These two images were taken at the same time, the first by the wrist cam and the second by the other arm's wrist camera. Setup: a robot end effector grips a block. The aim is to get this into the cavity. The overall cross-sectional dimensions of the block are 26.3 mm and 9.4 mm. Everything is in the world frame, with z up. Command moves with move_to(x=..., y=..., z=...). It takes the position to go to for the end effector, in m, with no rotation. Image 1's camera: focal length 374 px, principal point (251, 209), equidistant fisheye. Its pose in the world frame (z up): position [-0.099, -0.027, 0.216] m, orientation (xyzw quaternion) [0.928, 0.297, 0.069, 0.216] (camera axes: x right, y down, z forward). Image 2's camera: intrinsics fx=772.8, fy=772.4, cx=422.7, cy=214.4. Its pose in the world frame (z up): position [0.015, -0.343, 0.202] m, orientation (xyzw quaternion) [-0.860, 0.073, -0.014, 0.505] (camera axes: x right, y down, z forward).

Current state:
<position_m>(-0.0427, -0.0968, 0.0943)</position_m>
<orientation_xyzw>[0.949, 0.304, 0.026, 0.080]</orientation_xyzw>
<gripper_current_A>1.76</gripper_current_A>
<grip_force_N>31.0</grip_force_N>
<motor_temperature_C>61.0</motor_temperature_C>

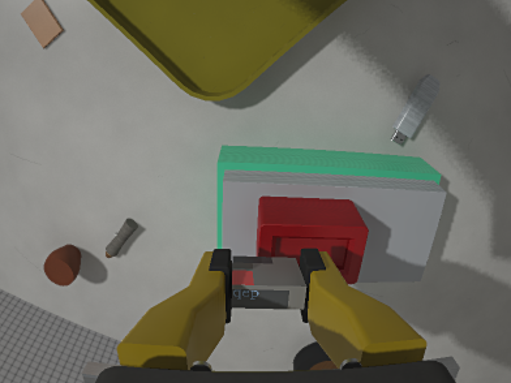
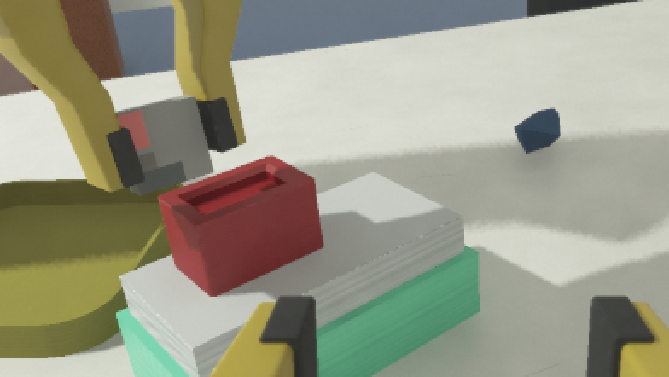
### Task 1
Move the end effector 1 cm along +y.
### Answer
move_to(x=-0.0427, y=-0.0868, z=0.0943)
